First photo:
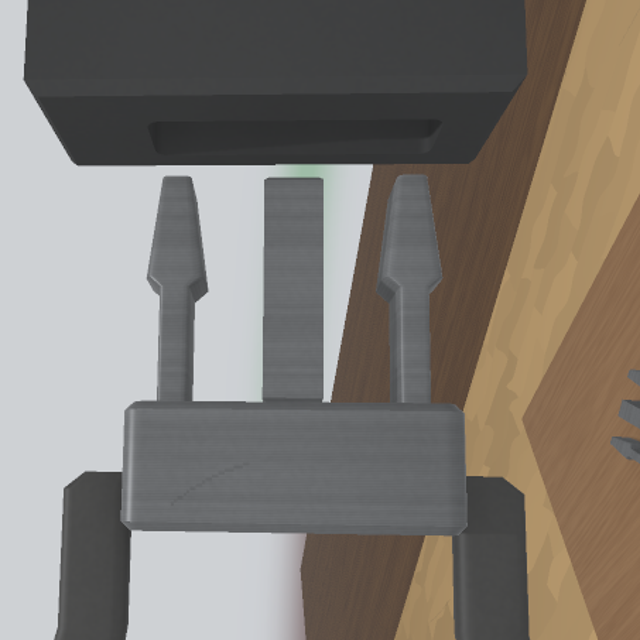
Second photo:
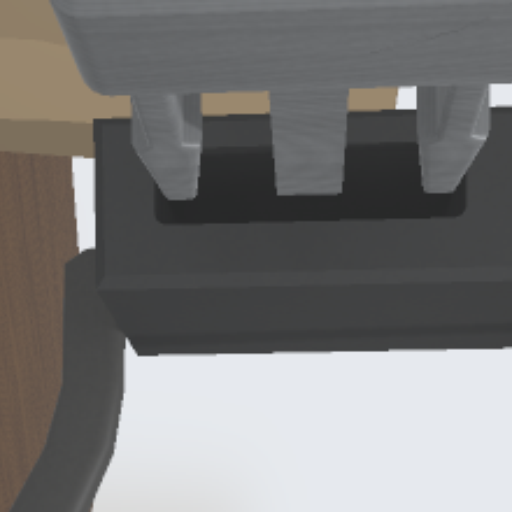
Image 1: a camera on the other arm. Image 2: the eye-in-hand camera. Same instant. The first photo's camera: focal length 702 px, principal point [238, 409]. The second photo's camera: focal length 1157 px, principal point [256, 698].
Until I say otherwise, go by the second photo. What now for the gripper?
It's lined up and straight, so push it straight in.
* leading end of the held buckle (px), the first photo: [292, 189]
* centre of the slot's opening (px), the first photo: [293, 138]
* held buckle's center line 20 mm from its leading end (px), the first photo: [292, 351]
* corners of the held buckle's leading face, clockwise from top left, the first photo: [162, 175], [428, 174], [414, 201], [171, 202]
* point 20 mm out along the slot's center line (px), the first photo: [292, 297]
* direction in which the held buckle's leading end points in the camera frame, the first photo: [0.01, -0.99, 0.12]
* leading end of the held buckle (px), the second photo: [309, 159]
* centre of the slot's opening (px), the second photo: [309, 182]
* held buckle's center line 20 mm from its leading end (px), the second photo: [308, 67]
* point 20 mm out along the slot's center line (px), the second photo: [308, 101]
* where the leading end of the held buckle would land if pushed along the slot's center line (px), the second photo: [309, 182]
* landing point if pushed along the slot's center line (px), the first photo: [293, 138]
